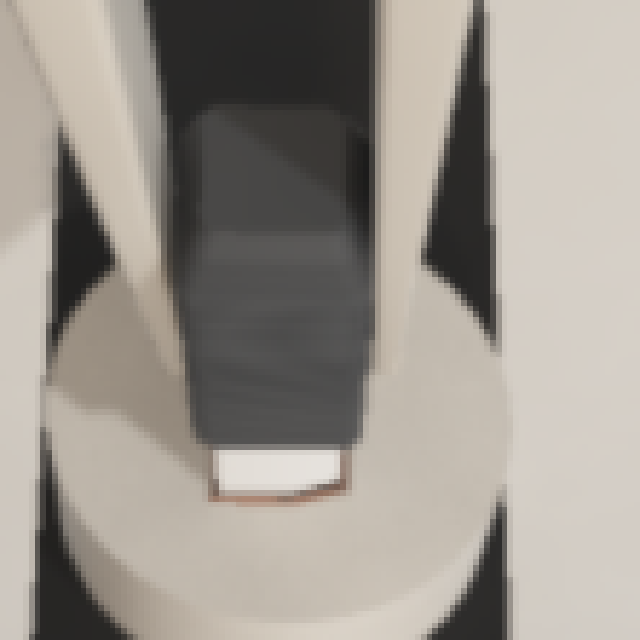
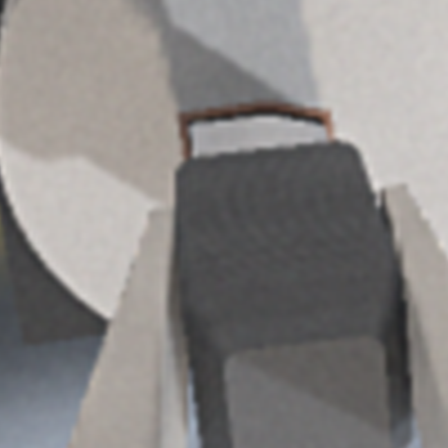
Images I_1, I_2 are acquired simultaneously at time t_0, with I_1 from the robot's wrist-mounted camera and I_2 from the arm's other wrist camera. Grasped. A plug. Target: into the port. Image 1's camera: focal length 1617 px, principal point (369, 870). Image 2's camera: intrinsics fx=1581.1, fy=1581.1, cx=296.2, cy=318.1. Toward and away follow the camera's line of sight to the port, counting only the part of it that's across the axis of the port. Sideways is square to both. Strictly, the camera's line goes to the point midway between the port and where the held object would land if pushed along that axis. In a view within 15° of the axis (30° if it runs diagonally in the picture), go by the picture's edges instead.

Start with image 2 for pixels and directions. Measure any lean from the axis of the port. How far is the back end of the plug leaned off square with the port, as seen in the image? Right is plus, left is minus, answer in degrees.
-4°

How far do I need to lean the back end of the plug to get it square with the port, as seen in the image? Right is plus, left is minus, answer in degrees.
4°

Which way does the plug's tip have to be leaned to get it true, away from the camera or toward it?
Away

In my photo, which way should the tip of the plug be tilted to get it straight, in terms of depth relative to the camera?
Away from the camera
